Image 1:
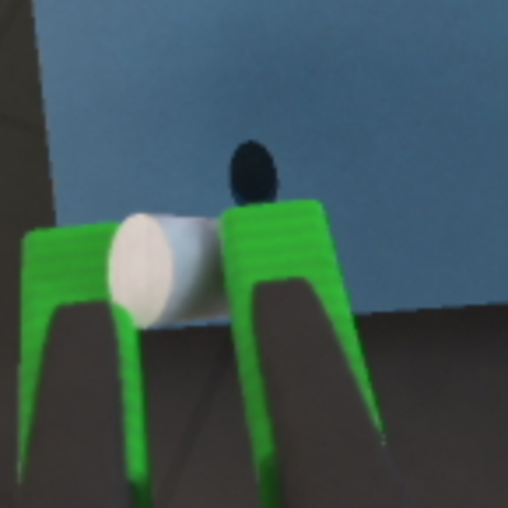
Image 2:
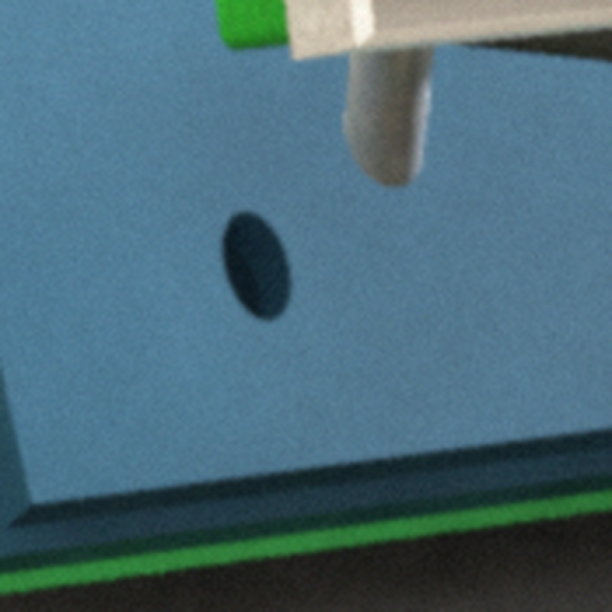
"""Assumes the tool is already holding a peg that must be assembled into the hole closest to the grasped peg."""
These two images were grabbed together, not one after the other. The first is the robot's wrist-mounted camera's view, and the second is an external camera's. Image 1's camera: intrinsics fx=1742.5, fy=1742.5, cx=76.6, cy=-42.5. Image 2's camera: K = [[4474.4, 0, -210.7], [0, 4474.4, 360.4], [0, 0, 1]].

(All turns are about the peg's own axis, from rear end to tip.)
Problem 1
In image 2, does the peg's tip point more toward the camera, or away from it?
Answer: Away
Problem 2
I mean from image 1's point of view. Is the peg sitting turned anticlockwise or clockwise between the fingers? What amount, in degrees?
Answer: Clockwise, 8°
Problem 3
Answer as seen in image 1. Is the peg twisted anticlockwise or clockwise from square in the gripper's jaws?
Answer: Clockwise
